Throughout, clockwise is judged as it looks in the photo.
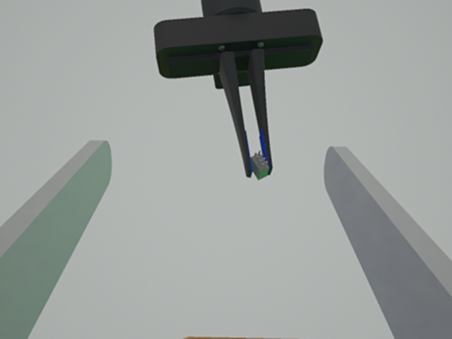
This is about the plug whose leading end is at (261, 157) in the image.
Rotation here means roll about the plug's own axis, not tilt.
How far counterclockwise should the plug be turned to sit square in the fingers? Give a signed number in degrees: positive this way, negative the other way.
-21
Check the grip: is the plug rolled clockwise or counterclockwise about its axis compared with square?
counterclockwise
